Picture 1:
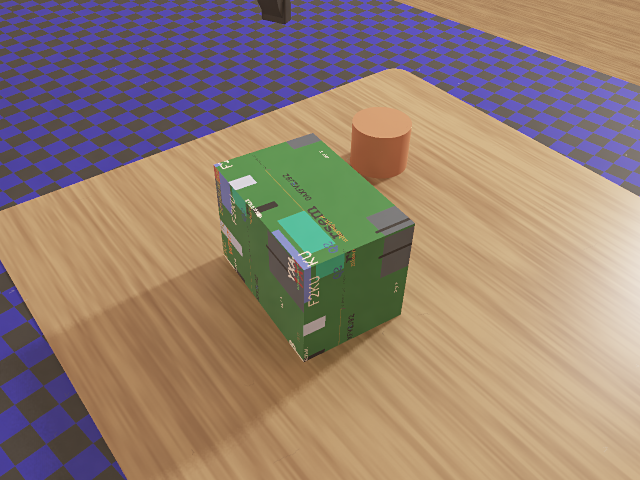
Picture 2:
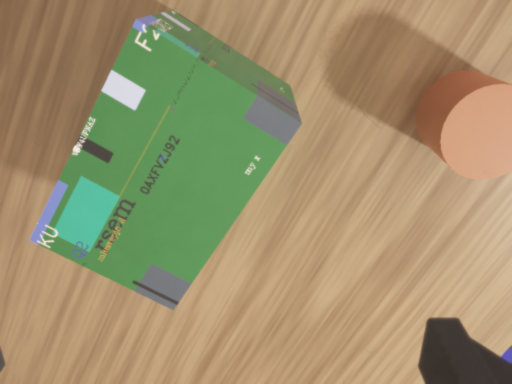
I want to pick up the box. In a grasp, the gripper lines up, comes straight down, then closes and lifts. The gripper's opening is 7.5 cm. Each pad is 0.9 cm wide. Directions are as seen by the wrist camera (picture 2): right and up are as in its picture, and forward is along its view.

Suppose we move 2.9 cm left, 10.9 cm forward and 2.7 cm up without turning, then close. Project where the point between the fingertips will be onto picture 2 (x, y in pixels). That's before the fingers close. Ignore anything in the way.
(167, 189)

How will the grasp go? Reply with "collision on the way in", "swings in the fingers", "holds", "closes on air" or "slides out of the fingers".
collision on the way in

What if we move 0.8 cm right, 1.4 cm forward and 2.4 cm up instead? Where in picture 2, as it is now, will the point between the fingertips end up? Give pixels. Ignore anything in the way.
(252, 203)

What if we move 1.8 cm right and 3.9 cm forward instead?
(292, 291)

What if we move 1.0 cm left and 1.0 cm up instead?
(151, 284)
